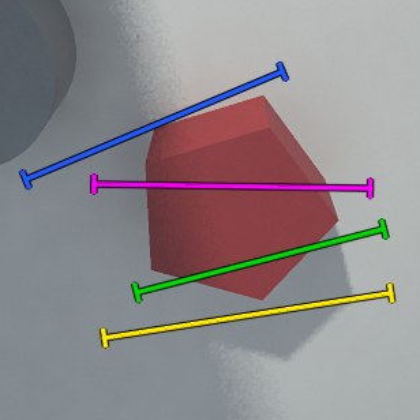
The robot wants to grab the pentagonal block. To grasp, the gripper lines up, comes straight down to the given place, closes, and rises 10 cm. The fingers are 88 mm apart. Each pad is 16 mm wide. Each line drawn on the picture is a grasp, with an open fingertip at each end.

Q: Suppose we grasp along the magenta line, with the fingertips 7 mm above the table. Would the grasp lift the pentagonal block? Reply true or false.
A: true
